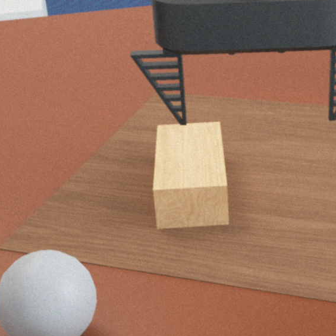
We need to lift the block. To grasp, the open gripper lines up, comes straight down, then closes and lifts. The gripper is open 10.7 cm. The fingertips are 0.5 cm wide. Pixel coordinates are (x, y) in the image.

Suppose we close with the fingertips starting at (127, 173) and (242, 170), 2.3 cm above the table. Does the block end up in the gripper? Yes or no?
Yes
